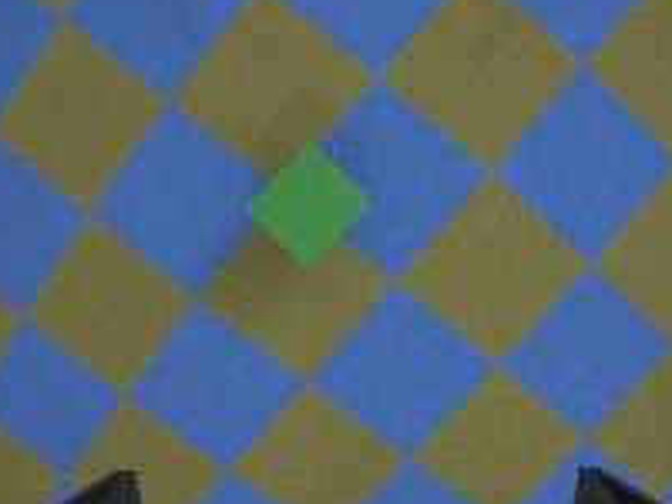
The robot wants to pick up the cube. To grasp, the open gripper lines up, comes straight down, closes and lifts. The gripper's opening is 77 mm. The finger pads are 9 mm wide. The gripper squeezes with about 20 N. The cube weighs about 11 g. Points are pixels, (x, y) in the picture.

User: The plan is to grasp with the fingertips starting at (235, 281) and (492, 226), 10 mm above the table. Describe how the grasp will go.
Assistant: It slips out as the fingers close.
